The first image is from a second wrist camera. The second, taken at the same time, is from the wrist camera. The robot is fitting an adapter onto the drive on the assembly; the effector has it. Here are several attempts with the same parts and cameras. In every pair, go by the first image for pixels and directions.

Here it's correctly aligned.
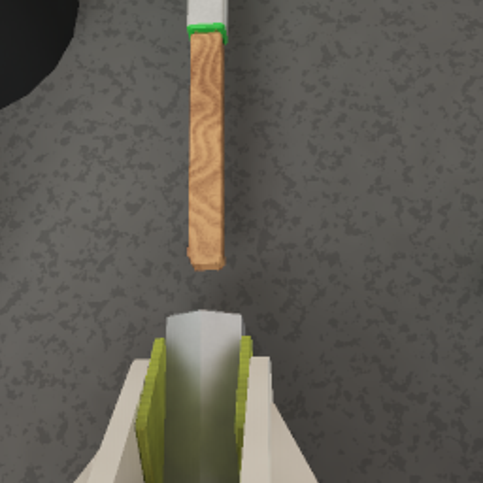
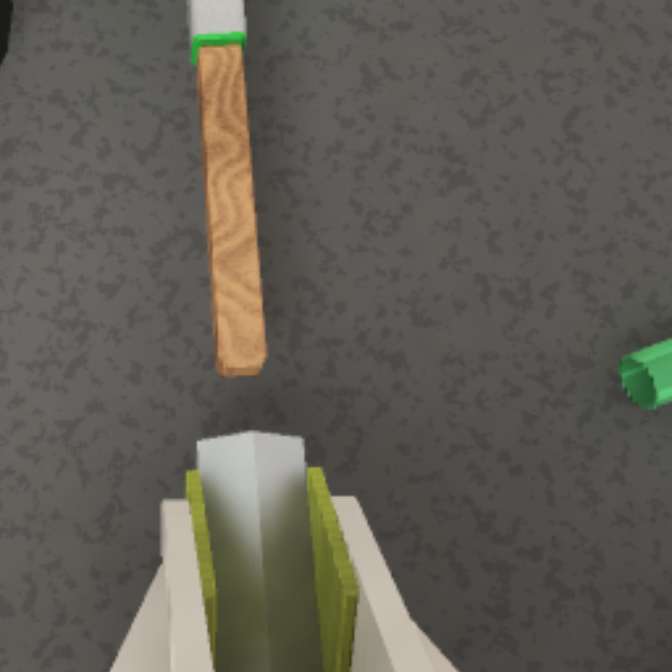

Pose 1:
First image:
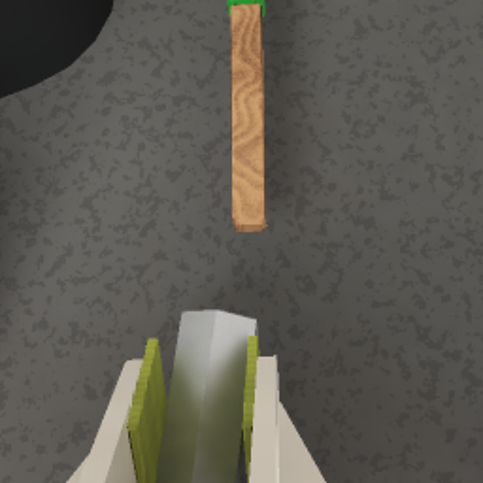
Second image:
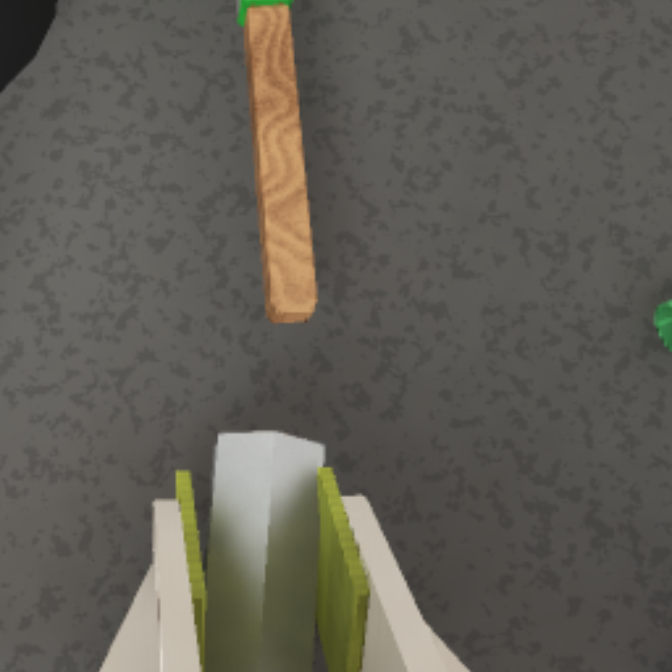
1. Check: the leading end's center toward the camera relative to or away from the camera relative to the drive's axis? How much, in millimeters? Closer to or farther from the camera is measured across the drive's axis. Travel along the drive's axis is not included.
Toward, 3 mm
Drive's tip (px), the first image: [249, 228]
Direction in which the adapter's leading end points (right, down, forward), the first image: [0.13, -0.94, 0.31]
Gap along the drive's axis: 19 mm

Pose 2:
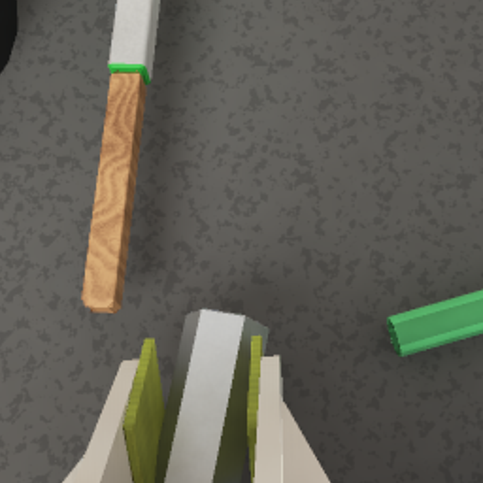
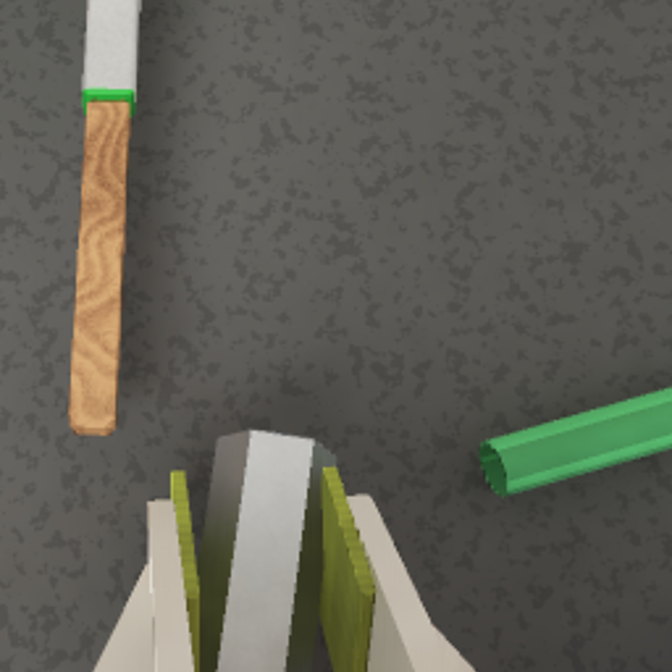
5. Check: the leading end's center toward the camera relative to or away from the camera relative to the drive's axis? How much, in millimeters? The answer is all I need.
Toward, 7 mm
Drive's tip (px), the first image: [100, 309]
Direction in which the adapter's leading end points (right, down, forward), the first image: [0.19, -0.94, 0.28]
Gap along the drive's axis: 2 mm

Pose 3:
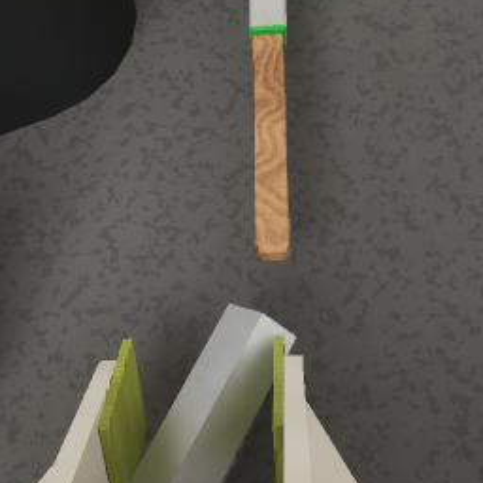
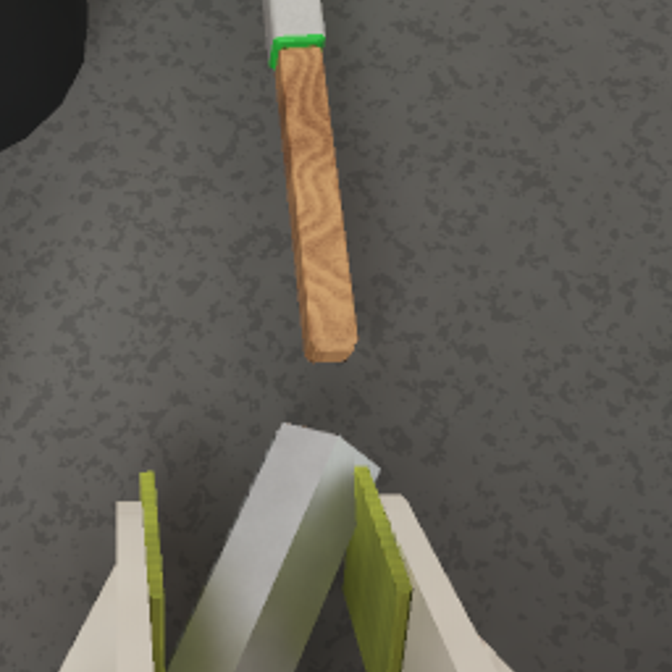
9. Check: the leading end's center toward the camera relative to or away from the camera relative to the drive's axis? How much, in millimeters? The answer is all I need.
0 mm
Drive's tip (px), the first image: [273, 256]
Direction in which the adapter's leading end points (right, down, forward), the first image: [0.46, -0.82, 0.33]
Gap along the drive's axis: 14 mm

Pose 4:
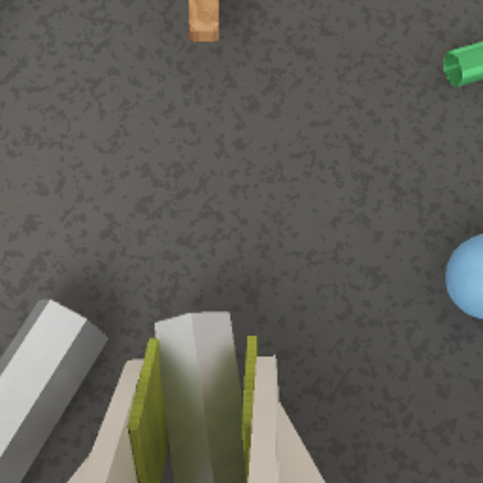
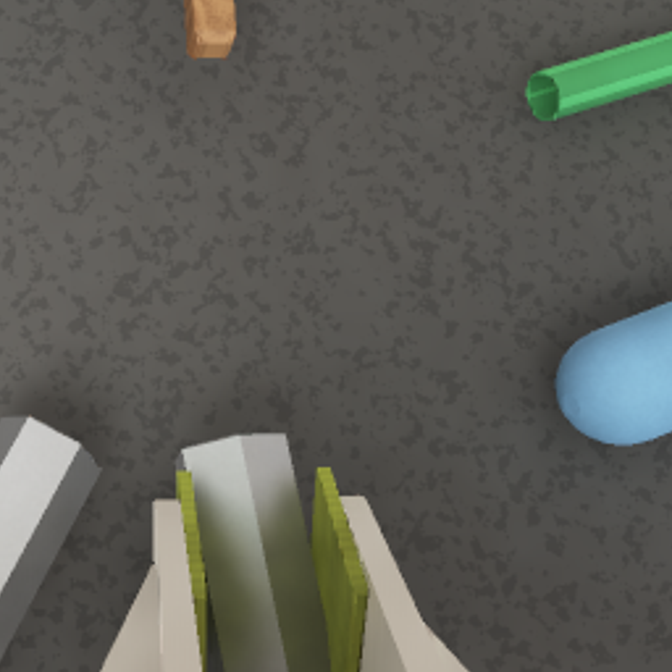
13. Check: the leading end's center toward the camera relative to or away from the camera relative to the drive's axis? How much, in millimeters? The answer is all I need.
Toward, 1 mm
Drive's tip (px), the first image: [203, 36]
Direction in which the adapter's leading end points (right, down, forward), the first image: [-0.15, -0.95, 0.27]
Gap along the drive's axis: 61 mm

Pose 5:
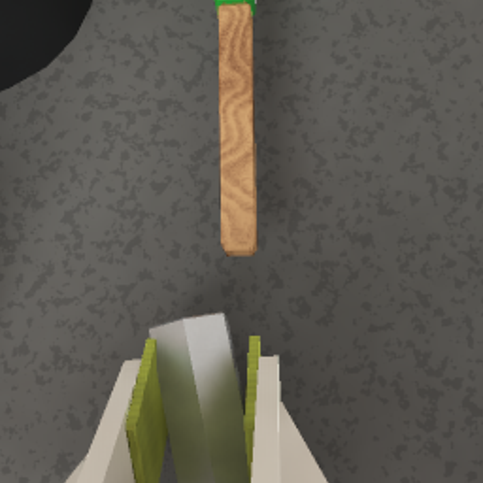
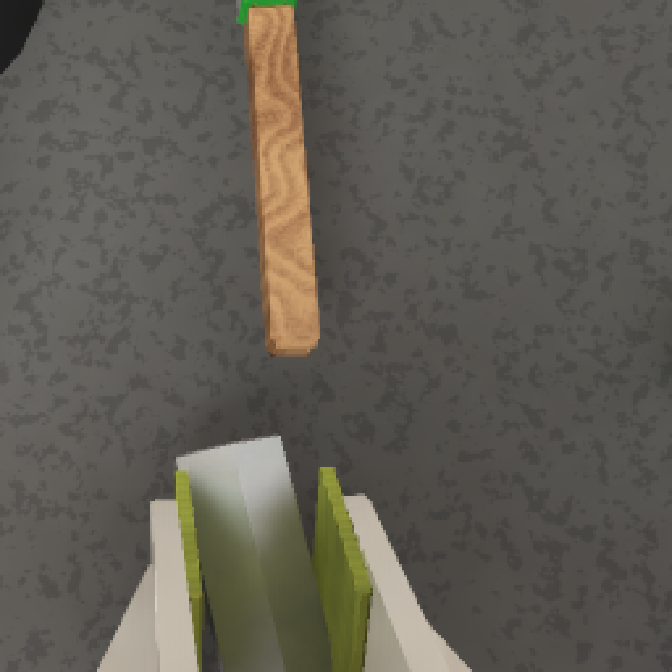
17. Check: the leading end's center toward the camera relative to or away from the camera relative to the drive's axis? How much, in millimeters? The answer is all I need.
Away, 2 mm
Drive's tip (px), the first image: [239, 253]
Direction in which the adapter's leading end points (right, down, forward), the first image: [-0.20, -0.96, 0.17]
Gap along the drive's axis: 12 mm
